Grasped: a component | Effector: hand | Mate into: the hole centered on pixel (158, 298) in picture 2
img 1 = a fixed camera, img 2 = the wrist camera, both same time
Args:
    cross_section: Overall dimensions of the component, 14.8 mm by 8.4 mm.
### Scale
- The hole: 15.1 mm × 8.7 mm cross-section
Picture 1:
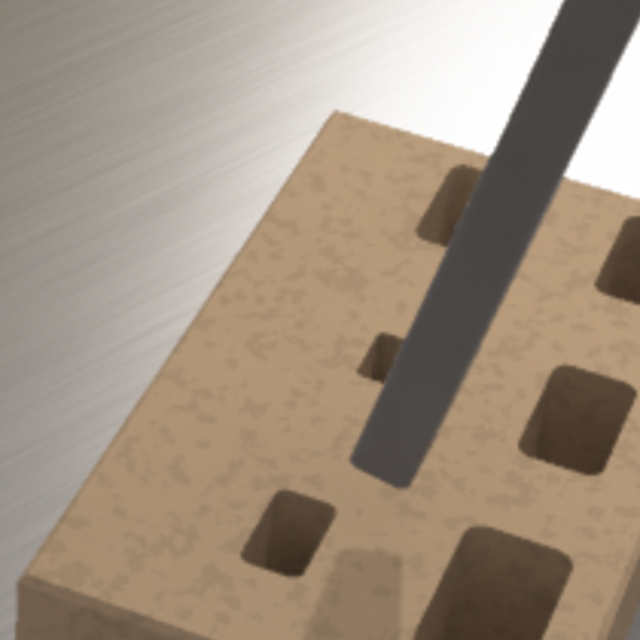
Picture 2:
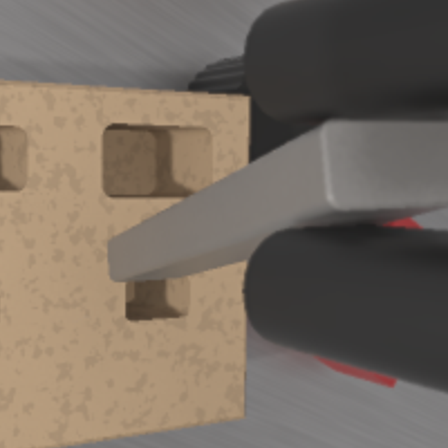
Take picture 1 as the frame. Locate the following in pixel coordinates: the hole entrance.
[289, 533]

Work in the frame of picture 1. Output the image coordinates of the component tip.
[390, 453]

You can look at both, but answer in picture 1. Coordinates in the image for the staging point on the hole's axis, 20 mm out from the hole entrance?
[305, 417]

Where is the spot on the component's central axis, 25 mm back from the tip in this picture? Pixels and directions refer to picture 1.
[468, 291]

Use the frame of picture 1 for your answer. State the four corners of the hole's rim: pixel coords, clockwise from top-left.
[278, 486], [340, 507], [300, 581], [236, 559]

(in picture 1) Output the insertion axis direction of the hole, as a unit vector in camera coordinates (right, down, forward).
[-0.05, 0.68, 0.73]

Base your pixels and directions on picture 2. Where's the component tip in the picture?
[145, 258]

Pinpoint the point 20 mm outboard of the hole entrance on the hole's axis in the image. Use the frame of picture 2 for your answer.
[209, 311]

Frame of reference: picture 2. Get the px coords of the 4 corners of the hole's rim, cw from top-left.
[125, 278], [190, 275], [189, 316], [124, 322]

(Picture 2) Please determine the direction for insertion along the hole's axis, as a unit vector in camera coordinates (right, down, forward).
[-0.52, -0.05, 0.85]

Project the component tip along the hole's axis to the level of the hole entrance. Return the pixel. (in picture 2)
[120, 253]

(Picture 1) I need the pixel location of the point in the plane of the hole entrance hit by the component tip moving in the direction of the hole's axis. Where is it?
[380, 514]

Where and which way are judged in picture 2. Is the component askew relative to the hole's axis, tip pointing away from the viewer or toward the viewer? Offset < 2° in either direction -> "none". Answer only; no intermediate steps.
away

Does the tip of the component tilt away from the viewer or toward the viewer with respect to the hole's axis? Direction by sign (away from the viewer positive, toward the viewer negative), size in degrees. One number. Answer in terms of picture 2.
15

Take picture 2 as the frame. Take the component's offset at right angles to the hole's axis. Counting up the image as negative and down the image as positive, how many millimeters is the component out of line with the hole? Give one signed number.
-7 mm

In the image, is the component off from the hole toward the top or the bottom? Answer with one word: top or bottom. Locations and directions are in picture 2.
top

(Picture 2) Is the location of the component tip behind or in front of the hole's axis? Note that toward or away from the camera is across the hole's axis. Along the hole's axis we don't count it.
in front

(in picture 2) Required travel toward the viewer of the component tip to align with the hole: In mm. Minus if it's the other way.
-11

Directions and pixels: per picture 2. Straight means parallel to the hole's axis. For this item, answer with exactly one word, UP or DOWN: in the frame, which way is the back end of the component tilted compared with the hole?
UP

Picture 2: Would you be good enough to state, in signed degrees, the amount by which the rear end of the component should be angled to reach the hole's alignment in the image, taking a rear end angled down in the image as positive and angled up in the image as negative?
+7°

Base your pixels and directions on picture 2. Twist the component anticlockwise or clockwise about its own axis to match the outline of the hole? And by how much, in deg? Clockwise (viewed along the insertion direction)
1° clockwise
